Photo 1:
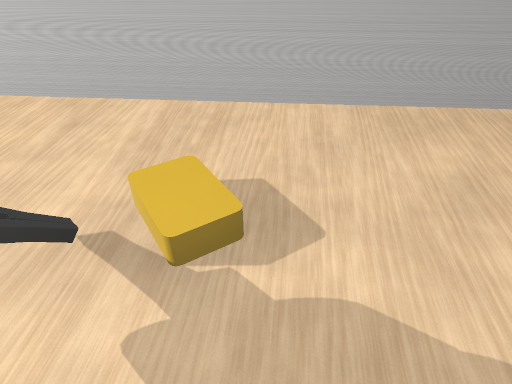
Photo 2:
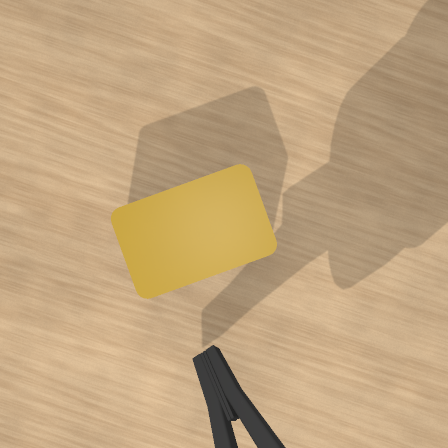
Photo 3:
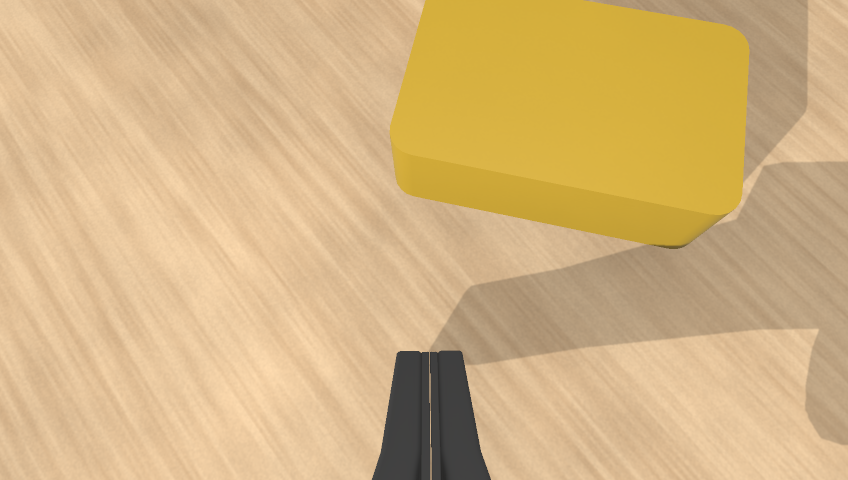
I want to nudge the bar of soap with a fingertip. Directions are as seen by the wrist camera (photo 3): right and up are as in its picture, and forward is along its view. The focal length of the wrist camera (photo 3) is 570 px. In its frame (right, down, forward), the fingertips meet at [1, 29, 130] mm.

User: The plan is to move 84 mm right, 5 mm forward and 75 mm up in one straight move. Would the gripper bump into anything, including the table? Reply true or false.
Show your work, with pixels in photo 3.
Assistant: Path of the gripper's tip: [429, 368] to [784, 48]
Height above the table: 8 mm to 27 mm
After 51 mm, a finger hits the bar of soap at [624, 202].
Answer: true

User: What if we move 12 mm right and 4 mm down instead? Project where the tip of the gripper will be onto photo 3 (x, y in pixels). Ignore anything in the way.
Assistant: [481, 386]

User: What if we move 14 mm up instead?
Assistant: [429, 307]
